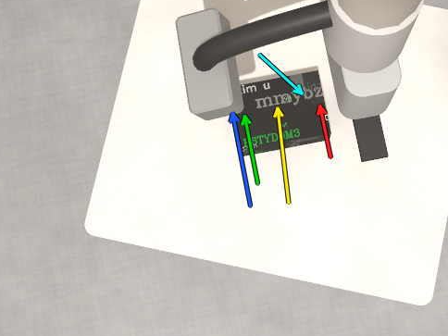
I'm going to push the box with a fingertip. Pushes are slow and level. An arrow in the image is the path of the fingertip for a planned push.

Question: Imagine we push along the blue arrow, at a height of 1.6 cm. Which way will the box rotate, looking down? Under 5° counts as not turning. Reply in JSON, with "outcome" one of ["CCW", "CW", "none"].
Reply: {"outcome": "CW"}
